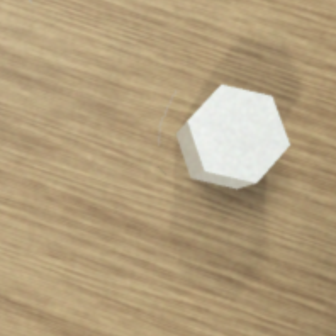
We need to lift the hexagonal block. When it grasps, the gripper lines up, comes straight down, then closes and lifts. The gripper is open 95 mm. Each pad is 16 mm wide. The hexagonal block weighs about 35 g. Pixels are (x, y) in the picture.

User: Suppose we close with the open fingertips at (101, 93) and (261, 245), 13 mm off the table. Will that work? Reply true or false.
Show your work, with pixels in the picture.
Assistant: Way in: clear.
The fingers overlap it by 20 mm from their tips.
They only catch its edge, so the first finger pushes it aside.
Answer: false
